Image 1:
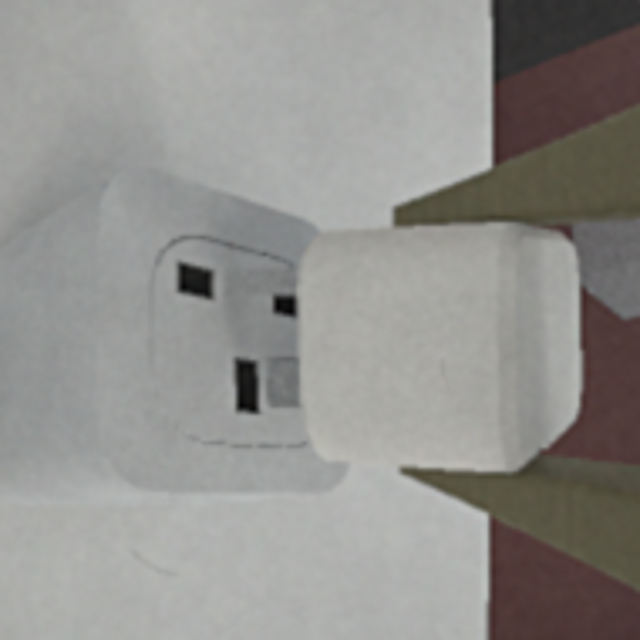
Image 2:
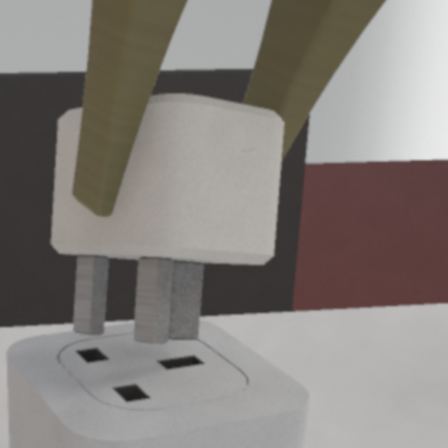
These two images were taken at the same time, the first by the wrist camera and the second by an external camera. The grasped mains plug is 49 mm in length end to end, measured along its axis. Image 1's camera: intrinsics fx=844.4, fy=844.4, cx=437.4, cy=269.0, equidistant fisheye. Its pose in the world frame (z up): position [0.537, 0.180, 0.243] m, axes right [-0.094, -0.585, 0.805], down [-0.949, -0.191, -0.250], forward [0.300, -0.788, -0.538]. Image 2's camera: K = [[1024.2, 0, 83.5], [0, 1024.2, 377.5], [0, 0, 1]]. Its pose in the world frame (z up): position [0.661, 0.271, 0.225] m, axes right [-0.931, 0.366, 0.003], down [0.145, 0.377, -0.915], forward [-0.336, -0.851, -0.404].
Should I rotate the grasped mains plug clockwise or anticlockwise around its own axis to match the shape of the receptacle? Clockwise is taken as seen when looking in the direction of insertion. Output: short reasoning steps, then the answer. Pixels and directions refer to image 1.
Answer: Across its tip, its midline runs from (269,270) to (273,404)
Matched to the receptacle, that would run from (277,272) to (265,405)
So it's rolled about 13° anticlockwise
Final answer: clockwise

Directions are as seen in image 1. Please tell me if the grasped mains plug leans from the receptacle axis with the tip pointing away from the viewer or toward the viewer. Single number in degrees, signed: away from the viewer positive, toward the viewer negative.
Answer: -12

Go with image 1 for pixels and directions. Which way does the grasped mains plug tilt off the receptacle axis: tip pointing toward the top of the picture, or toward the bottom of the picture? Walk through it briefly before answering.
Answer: Tip at (270,338)
30 mm back along its center line: (436,339)
If it were straight, that would be at (409,297)
The difference has a component of 49.0 px toward the bottom of the picture
At about 6.58 px/mm, that's 49.0 / 6.58 = 7.4 mm
Its rear end leans asin(7.4 / 30) = 14° that way, so its tip points toward the top of the picture
Final answer: up
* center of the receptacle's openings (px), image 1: (245,344)
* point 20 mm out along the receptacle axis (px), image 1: (327,319)
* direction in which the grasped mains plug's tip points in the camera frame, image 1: [-0.94, 0.03, 0.35]
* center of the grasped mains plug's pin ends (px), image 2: (152,338)
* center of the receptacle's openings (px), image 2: (150,367)
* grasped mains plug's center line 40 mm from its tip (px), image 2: (165,153)
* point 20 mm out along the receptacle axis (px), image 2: (153,281)
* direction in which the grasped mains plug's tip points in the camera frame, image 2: [-0.06, 0.99, 0.10]
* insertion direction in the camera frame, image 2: [0.00, 0.91, 0.40]
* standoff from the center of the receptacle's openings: 6.7 mm
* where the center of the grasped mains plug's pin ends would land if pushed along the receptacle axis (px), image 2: (151,367)
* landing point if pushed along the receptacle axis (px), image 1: (245,345)

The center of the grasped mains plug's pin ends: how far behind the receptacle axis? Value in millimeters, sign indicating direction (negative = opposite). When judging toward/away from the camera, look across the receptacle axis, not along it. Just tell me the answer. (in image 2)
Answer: 0.0
